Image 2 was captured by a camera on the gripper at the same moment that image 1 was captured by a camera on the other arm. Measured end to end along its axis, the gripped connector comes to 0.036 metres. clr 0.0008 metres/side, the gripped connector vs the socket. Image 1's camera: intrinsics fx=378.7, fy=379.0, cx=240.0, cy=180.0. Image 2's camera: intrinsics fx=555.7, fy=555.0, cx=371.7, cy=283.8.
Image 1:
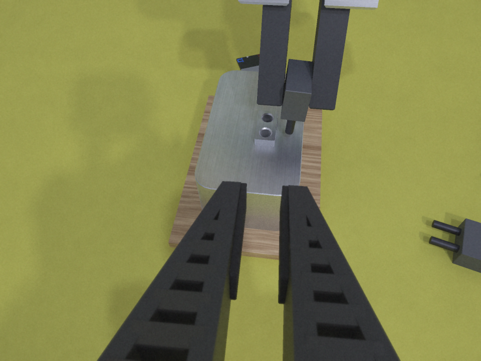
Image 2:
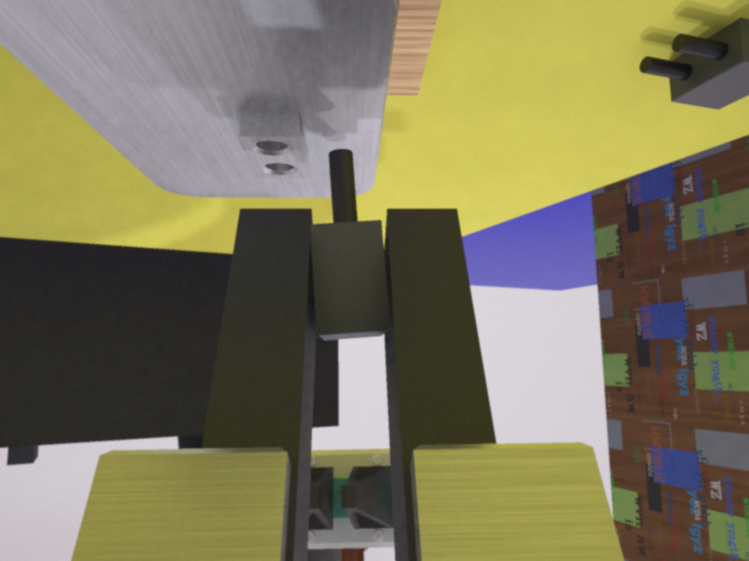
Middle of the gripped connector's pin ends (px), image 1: (289, 123)
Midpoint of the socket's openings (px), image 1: (266, 124)
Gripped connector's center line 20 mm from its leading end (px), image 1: (295, 98)
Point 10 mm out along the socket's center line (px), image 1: (267, 112)
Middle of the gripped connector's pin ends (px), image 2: (341, 163)
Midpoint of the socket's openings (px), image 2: (275, 159)
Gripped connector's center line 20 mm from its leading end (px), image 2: (347, 258)
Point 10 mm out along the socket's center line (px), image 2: (275, 206)
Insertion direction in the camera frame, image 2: [-0.01, -0.99, 0.14]
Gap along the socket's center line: 1.3 mm
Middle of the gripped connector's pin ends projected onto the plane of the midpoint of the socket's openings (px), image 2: (341, 157)
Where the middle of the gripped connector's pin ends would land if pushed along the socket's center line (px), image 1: (289, 125)

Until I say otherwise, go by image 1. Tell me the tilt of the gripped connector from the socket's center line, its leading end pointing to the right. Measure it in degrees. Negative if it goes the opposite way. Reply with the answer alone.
-4

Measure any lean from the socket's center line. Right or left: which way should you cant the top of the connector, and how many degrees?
Left, 4 degrees

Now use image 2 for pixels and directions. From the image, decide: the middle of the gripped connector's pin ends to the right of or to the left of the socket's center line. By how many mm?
13.4 mm right

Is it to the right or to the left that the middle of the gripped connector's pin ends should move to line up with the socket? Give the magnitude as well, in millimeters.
13.4 mm left

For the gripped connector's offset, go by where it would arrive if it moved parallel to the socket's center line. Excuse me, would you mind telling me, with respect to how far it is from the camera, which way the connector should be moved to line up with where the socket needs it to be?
Farther from the camera

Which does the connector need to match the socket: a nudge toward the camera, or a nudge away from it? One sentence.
It needs a nudge away from the camera.
